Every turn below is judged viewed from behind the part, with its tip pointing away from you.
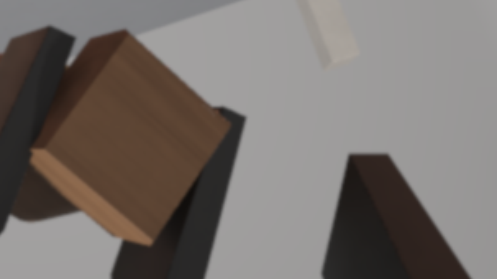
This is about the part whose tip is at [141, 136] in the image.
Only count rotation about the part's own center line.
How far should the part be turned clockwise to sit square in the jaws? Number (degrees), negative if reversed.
17
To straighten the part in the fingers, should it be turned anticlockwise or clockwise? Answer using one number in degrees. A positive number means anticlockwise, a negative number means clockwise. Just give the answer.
-17
